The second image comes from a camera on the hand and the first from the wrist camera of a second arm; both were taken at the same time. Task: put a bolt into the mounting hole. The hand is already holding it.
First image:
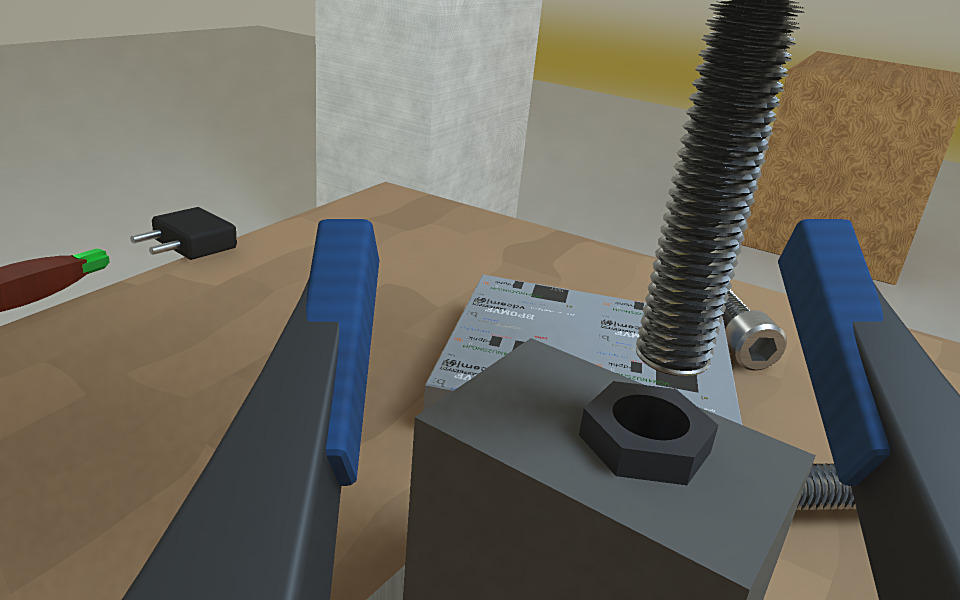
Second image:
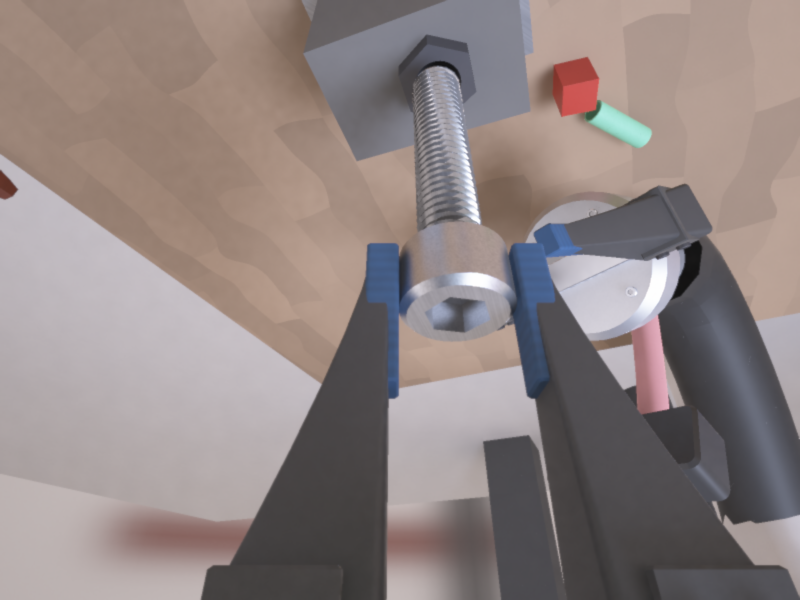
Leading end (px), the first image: (671, 357)
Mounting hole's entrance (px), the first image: (651, 416)
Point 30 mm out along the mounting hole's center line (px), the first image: (680, 289)
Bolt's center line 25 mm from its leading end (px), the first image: (698, 248)
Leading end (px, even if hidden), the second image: (435, 89)
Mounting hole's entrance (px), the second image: (438, 84)
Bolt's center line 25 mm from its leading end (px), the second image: (440, 133)
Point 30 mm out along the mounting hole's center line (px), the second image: (443, 133)
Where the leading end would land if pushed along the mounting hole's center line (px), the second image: (434, 70)
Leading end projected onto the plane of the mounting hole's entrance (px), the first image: (660, 405)
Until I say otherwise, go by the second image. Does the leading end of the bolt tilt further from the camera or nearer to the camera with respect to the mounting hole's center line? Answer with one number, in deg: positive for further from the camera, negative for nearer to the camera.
0
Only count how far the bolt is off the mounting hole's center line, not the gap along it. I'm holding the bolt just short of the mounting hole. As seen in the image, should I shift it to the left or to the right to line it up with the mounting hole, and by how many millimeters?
To the right, 1 mm
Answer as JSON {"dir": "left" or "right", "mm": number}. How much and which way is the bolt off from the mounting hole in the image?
{"dir": "left", "mm": 1}
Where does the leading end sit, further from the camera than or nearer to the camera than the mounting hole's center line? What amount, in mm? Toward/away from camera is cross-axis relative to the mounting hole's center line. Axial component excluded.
5 mm nearer
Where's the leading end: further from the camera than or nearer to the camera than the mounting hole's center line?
Nearer
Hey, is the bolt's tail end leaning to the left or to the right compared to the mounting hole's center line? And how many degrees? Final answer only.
0°
